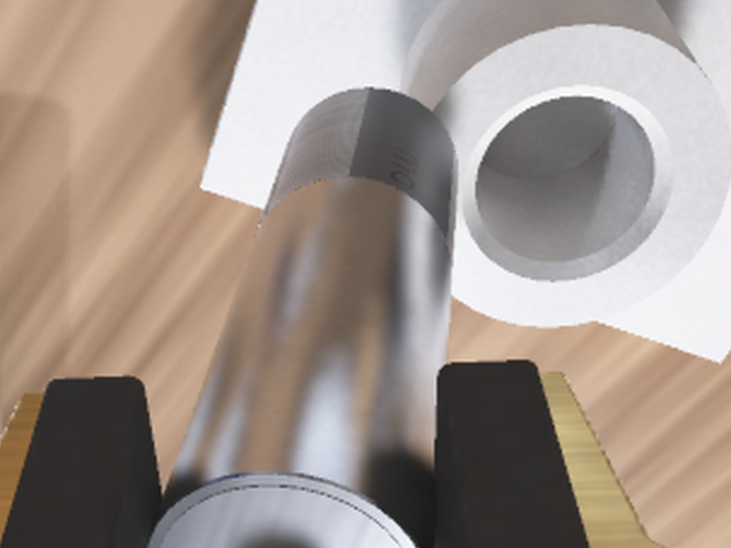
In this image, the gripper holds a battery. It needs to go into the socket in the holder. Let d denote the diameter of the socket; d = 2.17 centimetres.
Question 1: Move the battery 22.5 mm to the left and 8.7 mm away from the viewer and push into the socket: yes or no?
No. That move goes the wrong way. Tilt the battery's tail end 6° to the right, pivoting on its tip. Shift the battery 22.5 mm to the right and 8.7 mm away from the viewer. Then push it straight in.

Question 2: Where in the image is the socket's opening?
x=566, y=189

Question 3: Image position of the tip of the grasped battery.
x=370, y=173

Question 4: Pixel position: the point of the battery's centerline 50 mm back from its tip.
x=319, y=422

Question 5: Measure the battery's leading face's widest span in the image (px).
175 px

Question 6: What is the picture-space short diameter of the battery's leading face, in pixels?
165 px

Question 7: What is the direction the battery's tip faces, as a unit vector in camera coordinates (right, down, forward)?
[0.14, -0.64, 0.76]

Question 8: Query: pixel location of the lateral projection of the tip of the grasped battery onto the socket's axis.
x=568, y=196

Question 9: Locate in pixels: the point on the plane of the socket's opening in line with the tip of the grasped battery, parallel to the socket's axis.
x=370, y=166
